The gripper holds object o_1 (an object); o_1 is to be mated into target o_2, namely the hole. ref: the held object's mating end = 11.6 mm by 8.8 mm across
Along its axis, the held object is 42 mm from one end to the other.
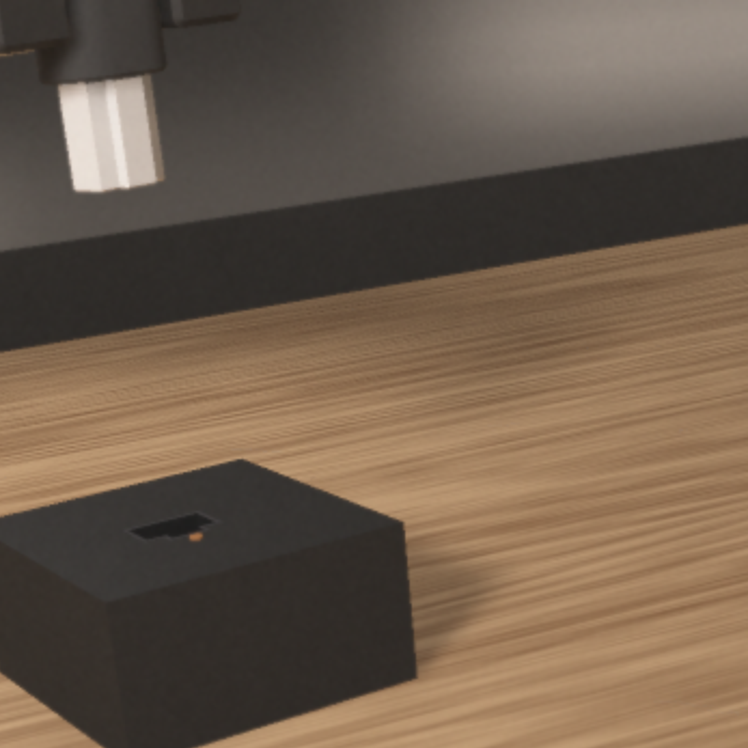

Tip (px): (120, 185)
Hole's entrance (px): (172, 526)
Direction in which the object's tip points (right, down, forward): [0.10, 0.91, 0.39]
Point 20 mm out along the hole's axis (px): (154, 401)
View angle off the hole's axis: 73°
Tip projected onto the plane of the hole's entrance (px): (168, 528)

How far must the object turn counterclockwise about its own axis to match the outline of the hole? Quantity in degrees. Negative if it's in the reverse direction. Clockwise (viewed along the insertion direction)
-13

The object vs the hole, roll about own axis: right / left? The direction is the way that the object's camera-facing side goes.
Right

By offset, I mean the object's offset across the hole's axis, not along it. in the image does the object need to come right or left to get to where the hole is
right
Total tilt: 1°
